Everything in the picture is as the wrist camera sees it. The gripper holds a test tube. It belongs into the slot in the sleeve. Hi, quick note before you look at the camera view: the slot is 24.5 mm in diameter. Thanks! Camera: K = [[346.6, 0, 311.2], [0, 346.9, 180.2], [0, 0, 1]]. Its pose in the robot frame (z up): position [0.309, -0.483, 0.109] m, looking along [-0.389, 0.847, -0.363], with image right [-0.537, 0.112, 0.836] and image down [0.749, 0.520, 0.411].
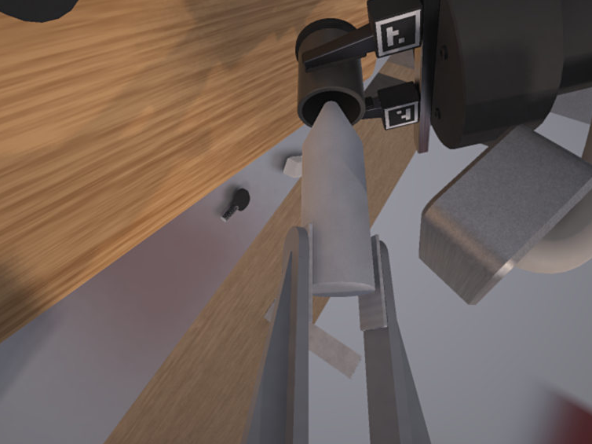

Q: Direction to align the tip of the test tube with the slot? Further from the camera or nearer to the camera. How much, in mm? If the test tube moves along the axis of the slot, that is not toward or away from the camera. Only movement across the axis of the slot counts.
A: further, 4.2 mm
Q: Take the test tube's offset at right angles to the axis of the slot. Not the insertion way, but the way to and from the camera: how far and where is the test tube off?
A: 4.2 mm too close to the camera
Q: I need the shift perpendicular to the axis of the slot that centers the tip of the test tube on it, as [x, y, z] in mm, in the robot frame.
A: [-0.1, 4.1, -0.3]
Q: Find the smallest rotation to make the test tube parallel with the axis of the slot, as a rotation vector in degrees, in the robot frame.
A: [0, 0, 0]
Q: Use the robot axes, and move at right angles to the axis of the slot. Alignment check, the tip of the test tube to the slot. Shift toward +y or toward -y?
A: +y
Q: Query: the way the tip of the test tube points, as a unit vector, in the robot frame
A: [-0.84, -0.05, -0.53]
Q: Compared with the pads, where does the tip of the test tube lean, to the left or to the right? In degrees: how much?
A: 0°
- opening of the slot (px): (331, 111)
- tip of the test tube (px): (330, 105)
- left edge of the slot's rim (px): (302, 112)
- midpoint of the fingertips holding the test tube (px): (335, 235)
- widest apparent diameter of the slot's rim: 59 px
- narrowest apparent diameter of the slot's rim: 38 px
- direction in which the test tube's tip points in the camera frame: [0.00, -0.88, 0.48]
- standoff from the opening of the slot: 0.6 mm
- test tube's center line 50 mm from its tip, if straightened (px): (334, 221)
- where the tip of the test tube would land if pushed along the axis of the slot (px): (330, 104)
